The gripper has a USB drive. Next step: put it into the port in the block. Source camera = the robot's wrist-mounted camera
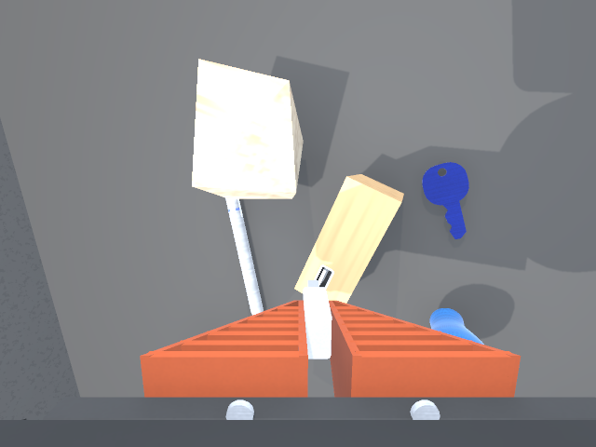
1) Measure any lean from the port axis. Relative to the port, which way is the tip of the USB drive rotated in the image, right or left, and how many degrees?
Left, 21 degrees
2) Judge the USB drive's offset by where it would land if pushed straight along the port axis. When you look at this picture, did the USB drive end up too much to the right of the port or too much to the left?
left
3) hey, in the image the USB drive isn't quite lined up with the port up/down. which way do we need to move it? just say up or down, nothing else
up
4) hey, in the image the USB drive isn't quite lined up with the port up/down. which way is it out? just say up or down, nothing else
down
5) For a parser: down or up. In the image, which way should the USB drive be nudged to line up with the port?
up
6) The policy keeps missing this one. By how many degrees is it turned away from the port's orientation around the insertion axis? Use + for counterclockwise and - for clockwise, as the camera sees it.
24°
